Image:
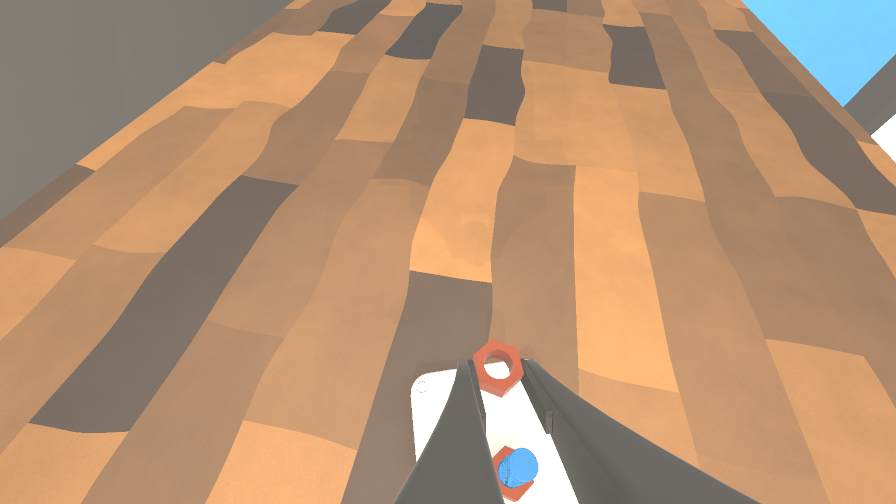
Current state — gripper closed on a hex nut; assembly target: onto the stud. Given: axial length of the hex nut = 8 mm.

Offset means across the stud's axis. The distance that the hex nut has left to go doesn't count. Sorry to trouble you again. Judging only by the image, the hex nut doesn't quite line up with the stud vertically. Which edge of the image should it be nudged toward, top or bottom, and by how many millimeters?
Bottom, 28.4 mm
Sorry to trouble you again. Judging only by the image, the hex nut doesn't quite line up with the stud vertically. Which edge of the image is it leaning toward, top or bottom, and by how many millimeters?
Top, 28.4 mm
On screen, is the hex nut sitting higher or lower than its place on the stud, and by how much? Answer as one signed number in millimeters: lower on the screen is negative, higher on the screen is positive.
+28.4 mm
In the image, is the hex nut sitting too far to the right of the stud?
No
